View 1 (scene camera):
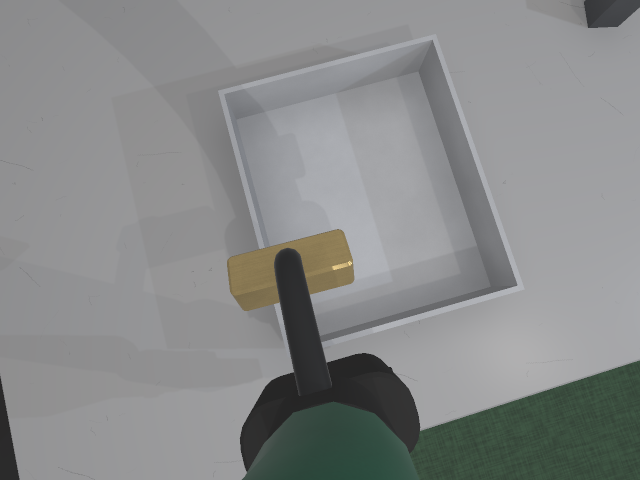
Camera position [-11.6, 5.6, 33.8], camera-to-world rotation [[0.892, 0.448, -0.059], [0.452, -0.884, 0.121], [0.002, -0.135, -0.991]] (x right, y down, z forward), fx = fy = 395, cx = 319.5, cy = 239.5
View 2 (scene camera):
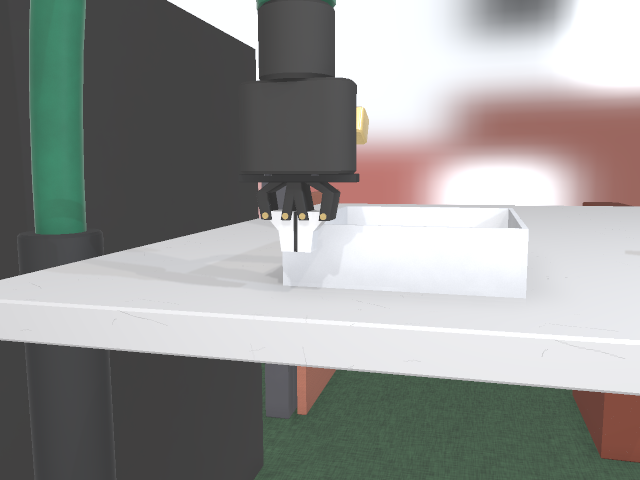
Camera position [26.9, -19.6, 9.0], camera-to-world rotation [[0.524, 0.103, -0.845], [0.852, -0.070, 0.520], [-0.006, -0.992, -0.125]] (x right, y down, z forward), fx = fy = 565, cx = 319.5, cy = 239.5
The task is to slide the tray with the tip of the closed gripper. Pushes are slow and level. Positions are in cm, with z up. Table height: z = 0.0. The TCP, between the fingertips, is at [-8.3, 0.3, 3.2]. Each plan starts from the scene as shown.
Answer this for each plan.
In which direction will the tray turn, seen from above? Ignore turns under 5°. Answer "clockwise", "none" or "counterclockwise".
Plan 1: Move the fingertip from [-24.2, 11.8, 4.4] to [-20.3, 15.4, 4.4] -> clockwise
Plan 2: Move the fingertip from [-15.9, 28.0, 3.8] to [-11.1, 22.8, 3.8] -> clockwise
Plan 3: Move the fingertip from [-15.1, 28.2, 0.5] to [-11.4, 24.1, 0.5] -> clockwise
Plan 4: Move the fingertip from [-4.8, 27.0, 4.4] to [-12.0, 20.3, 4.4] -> counterclockwise
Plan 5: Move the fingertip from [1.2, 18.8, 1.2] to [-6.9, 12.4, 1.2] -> clockwise
